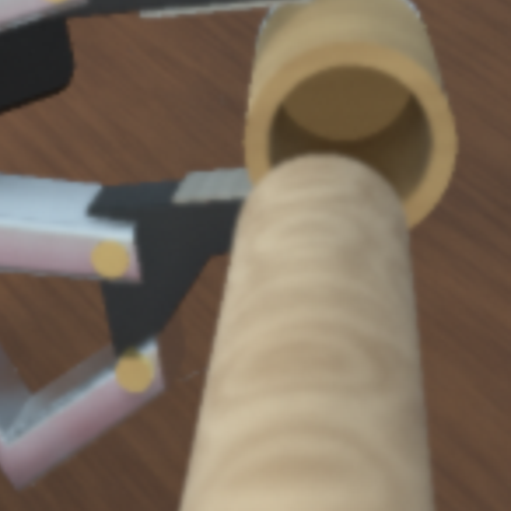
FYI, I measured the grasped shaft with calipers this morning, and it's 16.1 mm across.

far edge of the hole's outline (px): x=353, y=226
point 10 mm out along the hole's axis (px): x=352, y=179
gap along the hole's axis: 11 mm
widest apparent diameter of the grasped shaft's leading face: 170 px
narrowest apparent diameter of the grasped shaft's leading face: 160 px

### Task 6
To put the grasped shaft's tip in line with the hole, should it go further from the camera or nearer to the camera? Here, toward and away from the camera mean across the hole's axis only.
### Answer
nearer

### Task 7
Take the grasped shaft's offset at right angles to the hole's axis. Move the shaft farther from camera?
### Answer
No
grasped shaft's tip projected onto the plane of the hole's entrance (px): x=322, y=198
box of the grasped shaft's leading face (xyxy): [237, 155, 408, 316]

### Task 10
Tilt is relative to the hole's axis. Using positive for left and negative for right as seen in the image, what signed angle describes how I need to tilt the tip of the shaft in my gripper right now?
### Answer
2°
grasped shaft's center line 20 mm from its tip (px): x=318, y=322
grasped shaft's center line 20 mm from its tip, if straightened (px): x=325, y=322
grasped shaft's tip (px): x=323, y=237

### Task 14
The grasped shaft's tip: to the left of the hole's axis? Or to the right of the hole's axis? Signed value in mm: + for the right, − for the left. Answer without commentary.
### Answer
-3

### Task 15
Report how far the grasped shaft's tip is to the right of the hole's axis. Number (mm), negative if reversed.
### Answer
-3
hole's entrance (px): x=350, y=147
